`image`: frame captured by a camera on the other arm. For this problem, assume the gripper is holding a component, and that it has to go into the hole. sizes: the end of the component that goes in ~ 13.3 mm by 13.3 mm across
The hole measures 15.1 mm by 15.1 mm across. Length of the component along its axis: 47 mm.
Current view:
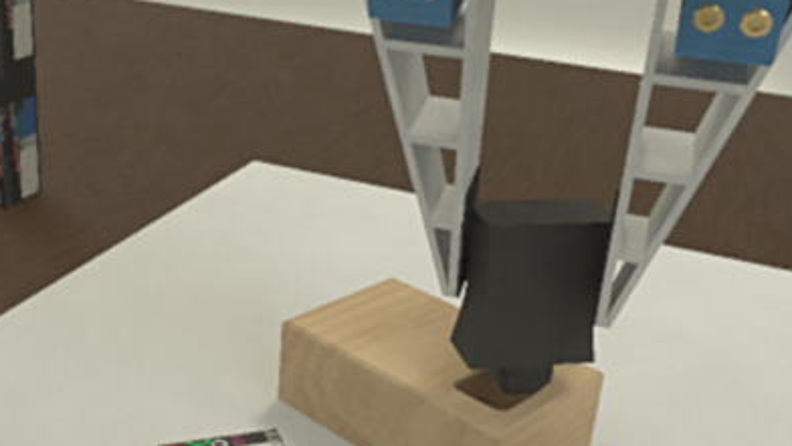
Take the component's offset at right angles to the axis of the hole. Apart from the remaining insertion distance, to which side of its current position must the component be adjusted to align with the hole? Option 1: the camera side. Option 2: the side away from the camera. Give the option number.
1
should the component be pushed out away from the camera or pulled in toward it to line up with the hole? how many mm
pulled in toward the camera, 3 mm
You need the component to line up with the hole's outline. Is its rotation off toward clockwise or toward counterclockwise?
It's off toward clockwise.
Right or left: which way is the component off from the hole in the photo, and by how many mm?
Right, 5 mm
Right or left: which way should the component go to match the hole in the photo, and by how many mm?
Left, 5 mm
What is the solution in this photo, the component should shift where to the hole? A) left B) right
A
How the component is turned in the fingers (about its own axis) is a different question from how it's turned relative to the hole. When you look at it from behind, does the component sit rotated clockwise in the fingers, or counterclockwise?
counterclockwise
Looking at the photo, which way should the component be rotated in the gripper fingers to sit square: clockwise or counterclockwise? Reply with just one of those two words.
clockwise
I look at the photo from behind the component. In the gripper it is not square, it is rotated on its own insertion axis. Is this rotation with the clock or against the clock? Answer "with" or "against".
against
